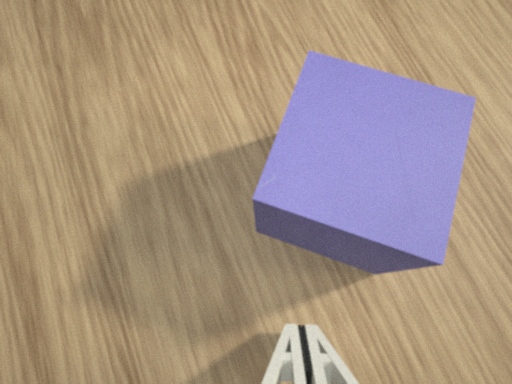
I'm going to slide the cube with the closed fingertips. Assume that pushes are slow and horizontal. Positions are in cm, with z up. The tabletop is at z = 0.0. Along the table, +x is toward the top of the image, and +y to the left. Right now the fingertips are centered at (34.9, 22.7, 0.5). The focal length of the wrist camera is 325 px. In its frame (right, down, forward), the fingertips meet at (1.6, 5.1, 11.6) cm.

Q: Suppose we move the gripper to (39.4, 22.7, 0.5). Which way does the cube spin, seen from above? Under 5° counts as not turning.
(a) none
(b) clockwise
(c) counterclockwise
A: b

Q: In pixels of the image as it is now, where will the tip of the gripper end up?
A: (295, 211)

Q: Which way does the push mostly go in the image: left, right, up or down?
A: up

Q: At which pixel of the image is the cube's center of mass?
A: (346, 176)

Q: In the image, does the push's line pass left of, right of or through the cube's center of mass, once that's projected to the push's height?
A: Left of it
